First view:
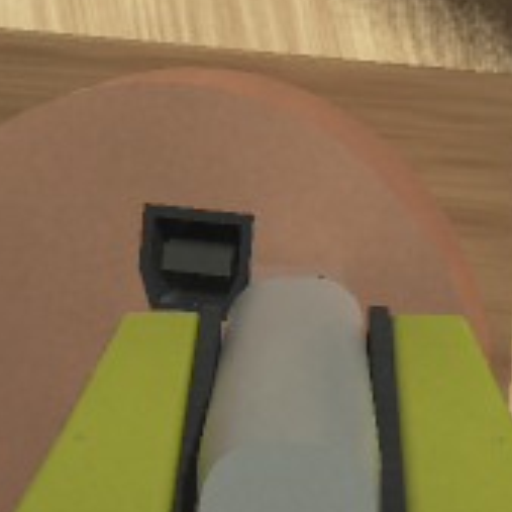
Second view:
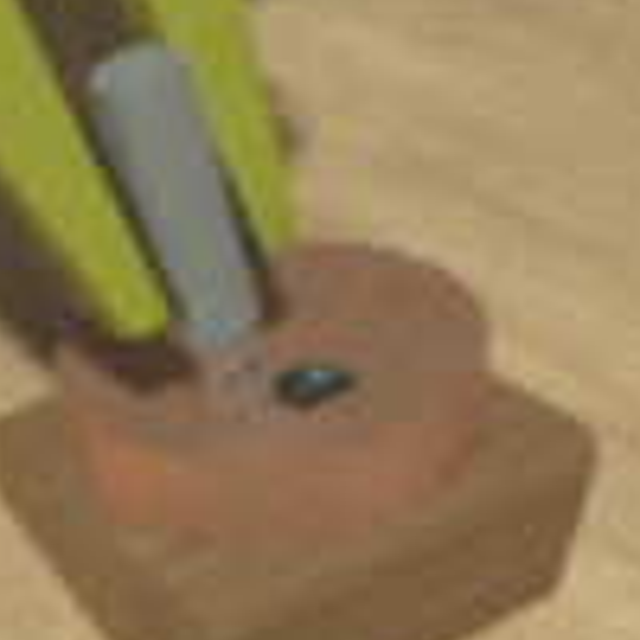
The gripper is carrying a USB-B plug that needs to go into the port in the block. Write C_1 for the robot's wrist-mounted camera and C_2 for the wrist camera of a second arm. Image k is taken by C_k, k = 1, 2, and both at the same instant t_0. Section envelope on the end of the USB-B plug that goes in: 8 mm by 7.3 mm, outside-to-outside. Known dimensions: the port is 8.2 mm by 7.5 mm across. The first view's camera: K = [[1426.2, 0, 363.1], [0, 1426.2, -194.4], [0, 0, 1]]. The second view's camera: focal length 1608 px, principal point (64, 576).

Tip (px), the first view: (296, 306)
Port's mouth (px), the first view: (194, 262)
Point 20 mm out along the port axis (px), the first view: (129, 321)
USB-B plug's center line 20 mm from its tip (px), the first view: (293, 376)
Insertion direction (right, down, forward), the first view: [0.13, 0.09, 0.99]
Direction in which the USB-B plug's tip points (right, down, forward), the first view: [-0.04, 0.08, 1.00]
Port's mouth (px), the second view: (309, 384)
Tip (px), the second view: (235, 399)
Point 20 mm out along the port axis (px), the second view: (297, 246)
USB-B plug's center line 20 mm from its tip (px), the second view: (197, 273)
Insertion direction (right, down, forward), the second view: [0.16, 0.78, 0.60]
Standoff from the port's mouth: 1 mm
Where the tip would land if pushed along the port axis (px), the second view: (236, 404)
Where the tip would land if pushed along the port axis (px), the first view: (298, 303)

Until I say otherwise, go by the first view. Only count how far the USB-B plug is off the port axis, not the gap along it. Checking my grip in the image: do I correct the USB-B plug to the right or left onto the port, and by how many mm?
Left, 10 mm

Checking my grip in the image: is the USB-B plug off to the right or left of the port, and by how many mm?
Right, 10 mm

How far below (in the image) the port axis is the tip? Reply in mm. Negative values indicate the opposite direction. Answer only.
+3

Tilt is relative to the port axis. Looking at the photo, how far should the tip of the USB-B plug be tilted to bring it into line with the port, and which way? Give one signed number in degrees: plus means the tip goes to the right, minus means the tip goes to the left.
9.7°

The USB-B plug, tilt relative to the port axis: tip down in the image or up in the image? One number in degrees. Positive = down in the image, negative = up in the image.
-0.3

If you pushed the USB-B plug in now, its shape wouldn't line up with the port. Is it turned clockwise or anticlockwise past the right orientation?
It's turned anticlockwise past it.

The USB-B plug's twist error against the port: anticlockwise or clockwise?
The twist error is anticlockwise.
